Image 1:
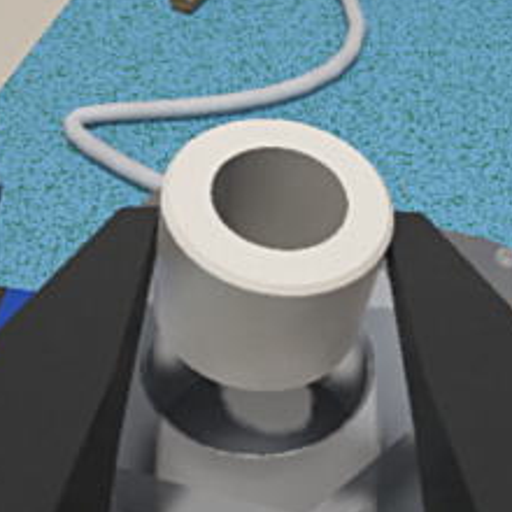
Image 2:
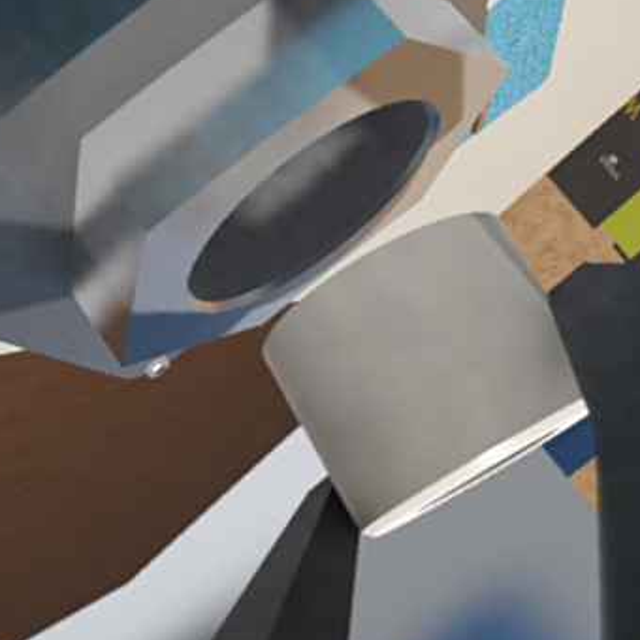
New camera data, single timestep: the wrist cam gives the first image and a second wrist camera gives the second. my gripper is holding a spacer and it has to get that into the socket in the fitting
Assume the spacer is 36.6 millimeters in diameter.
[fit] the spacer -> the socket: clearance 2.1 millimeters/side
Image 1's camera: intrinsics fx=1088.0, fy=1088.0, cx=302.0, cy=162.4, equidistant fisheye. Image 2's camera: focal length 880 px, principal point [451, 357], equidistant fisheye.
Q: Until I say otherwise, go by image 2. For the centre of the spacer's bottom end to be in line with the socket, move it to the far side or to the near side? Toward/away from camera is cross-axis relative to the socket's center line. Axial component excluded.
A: Near side

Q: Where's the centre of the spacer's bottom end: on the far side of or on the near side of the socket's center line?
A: Far side

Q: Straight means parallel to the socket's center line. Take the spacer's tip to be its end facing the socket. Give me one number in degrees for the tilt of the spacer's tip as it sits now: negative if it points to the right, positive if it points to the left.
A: -8°

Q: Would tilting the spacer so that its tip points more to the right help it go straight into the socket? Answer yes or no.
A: no

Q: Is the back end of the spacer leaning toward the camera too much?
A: Yes

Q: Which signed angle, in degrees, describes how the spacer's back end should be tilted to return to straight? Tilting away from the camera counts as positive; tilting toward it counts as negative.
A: +4°

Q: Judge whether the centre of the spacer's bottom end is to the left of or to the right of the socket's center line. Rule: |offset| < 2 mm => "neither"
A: neither

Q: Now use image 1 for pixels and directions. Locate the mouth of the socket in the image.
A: [257, 360]

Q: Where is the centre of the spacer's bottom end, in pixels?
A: [257, 301]

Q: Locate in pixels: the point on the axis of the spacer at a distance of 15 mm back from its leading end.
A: [269, 247]

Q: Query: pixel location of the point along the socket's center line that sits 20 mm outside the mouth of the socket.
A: [257, 285]

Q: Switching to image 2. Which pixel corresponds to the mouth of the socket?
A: [316, 211]

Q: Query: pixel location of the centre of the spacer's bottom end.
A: [384, 292]

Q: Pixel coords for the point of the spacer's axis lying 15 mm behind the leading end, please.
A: [440, 387]

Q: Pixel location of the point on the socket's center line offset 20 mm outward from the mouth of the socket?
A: [407, 324]

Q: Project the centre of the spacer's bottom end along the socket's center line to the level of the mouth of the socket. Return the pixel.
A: [320, 212]

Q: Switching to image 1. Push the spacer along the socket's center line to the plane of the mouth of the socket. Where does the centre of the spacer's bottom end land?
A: [257, 355]
